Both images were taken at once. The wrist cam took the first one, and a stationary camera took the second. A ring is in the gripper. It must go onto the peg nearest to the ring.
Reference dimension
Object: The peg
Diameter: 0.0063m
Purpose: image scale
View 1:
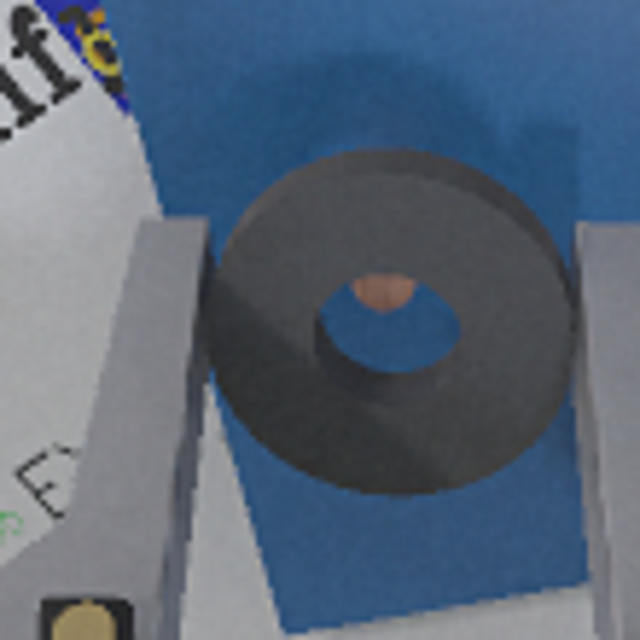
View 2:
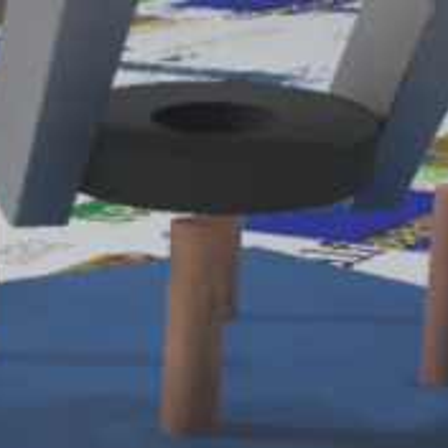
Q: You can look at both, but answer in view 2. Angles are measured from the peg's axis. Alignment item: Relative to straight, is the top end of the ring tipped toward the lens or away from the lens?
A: The top end is tipped 5.9° toward the lens.

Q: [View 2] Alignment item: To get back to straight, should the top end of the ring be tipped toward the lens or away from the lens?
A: The top end should be tipped 5.9° away from the lens.

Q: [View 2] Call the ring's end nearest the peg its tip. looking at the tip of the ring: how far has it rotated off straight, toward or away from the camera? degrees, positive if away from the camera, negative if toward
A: +5.9°

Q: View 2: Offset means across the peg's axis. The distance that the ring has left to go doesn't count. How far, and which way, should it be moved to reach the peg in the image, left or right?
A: 1 mm left

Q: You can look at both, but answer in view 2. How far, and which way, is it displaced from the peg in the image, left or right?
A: 1 mm right
